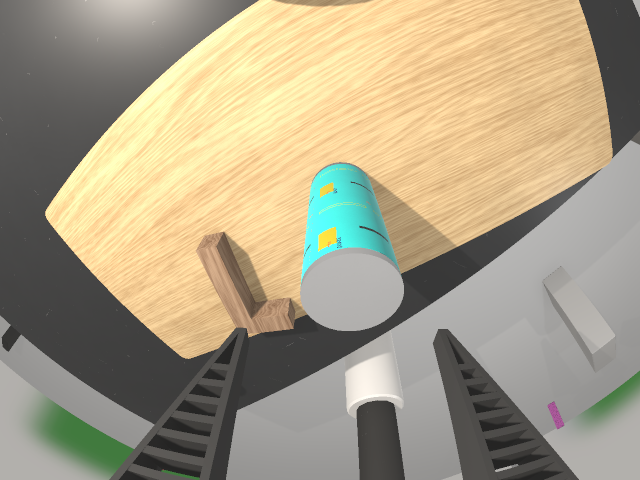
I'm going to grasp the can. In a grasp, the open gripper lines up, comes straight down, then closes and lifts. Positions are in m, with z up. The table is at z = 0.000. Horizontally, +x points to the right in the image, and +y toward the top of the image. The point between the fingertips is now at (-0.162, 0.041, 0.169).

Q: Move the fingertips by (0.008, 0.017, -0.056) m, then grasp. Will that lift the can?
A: No

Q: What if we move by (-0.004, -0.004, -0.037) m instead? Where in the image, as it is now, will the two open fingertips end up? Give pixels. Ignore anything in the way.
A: (254, 285) and (407, 288)
